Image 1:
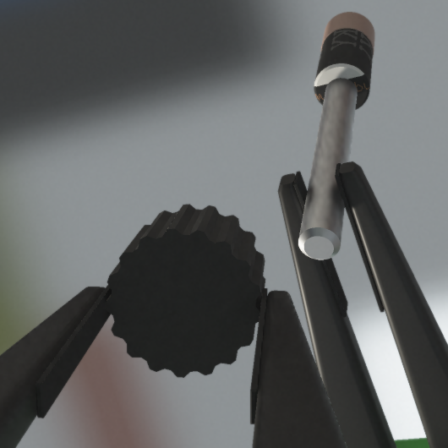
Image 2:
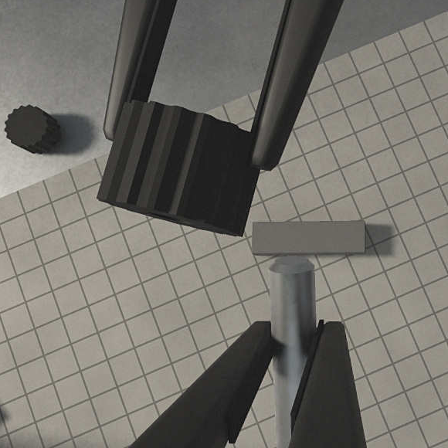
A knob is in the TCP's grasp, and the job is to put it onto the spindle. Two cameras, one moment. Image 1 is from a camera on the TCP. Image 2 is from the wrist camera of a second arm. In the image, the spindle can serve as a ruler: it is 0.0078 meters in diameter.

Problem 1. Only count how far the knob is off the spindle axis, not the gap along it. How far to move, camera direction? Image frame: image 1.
7.0 mm toward the camera.

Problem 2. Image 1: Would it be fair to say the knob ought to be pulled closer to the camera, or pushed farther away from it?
pulled

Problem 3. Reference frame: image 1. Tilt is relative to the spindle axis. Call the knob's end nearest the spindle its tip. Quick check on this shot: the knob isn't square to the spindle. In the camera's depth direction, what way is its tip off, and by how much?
Away from the camera, 25°

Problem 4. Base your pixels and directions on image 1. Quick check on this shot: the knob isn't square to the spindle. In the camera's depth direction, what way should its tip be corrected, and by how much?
Toward the camera, 25°
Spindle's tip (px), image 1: (318, 247)
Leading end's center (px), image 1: (196, 271)
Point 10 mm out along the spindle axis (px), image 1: (313, 285)
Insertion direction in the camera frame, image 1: [0.15, -0.59, 0.79]
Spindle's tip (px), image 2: (291, 260)
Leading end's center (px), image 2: (171, 218)
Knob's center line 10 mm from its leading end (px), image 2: (186, 164)
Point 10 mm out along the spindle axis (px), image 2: (289, 202)
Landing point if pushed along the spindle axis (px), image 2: (174, 253)
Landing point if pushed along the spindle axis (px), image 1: (204, 248)

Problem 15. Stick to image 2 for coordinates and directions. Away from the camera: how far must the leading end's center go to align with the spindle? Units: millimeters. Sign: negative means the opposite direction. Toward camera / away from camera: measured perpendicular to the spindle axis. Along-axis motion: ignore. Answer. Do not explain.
-9.3

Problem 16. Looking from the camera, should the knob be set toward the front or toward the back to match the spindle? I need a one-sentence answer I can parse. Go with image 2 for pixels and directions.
It should be set toward the front.
